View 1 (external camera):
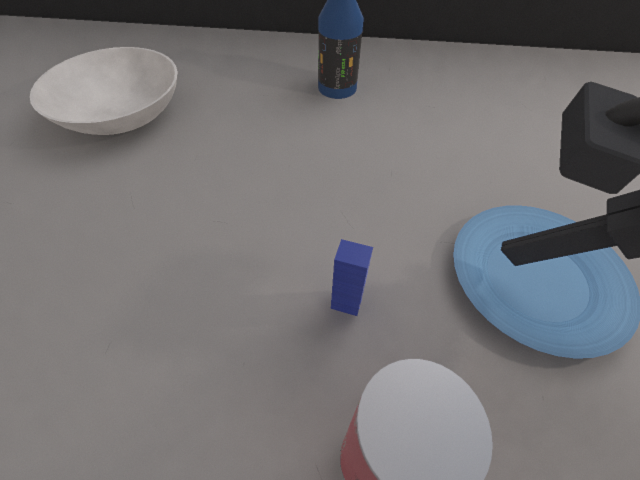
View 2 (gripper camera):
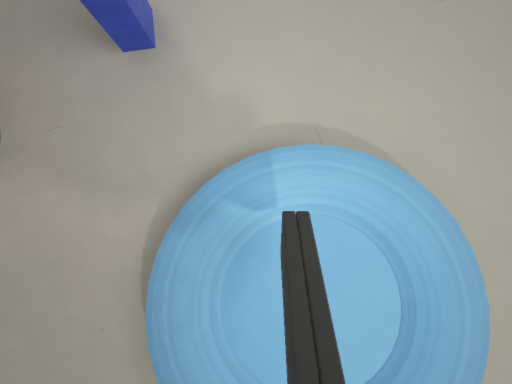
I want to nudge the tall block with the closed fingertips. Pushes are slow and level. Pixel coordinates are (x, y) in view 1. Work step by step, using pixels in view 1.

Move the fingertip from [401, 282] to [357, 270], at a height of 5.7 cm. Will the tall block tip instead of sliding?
Center of mass: [349, 280]
The push is 5.7 cm up, and the edge of the base is 1.2 cm past the center of mass.
Tipping takes table friction over about 0.2, and most tables have more.
Answer: Yes
